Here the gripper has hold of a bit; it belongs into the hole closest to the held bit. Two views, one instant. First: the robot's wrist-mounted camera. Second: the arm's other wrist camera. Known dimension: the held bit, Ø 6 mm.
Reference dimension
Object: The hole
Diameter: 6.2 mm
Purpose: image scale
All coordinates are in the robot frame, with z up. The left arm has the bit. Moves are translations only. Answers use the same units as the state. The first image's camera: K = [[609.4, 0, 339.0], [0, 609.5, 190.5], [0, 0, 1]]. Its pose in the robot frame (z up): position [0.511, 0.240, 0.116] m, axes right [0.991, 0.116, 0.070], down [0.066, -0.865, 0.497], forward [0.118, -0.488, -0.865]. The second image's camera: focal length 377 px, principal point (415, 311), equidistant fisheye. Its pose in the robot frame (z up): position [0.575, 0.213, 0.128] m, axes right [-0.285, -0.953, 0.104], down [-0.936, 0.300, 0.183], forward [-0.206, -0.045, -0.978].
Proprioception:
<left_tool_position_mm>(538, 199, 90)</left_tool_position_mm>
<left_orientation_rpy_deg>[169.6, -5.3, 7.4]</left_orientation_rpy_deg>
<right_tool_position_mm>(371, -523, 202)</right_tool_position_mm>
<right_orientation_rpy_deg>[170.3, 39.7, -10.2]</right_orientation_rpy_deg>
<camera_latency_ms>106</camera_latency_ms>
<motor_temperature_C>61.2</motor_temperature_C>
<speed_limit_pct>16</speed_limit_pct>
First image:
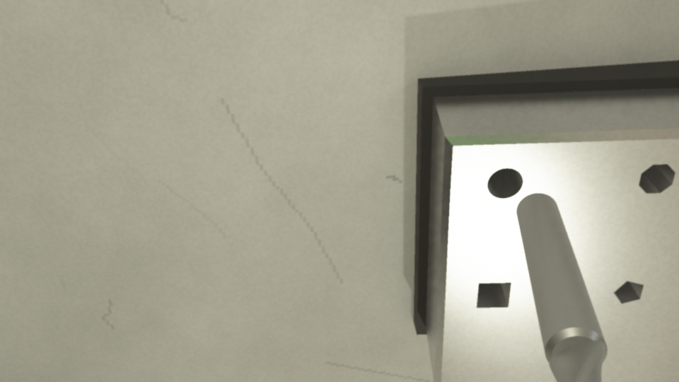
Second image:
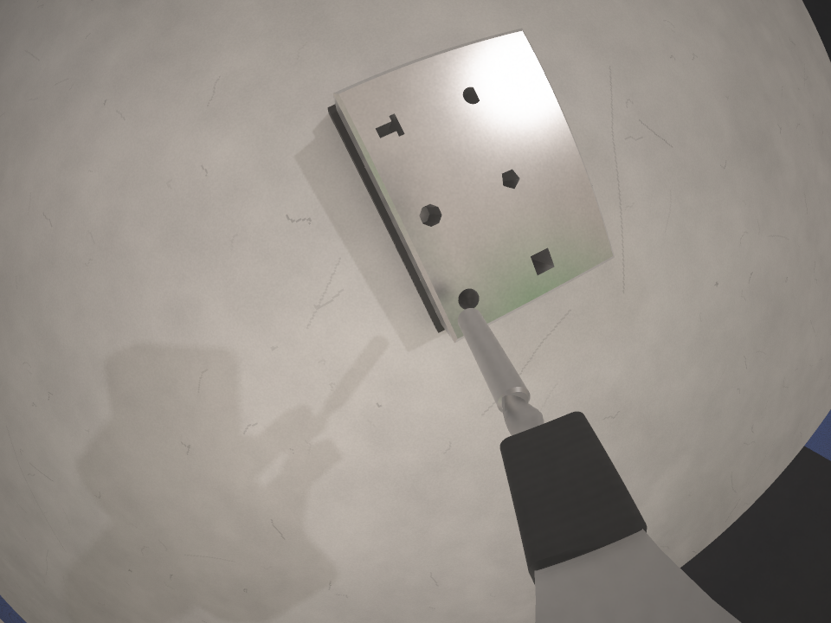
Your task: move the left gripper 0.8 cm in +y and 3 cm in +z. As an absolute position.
(538, 207, 120)
